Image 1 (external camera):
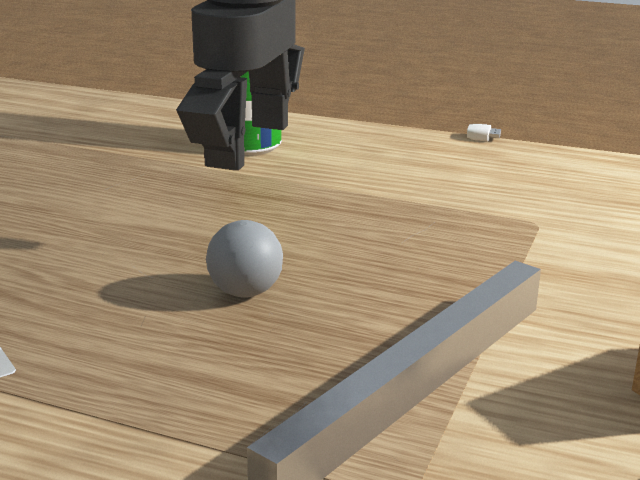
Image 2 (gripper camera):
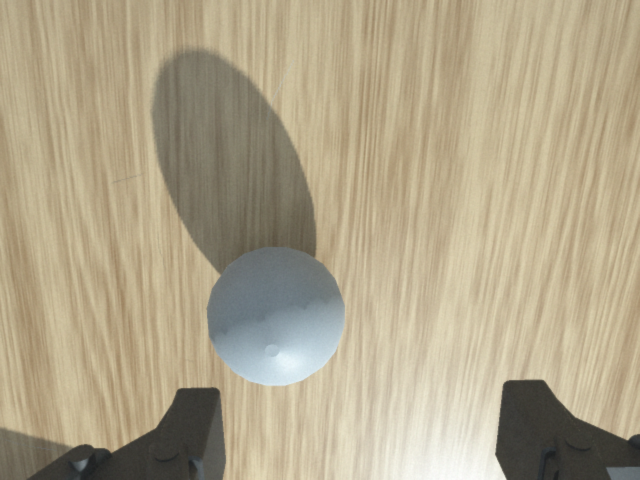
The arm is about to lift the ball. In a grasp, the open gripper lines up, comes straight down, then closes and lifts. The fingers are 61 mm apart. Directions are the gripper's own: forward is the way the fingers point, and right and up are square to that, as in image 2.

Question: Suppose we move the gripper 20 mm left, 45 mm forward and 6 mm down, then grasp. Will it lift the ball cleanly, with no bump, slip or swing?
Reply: No
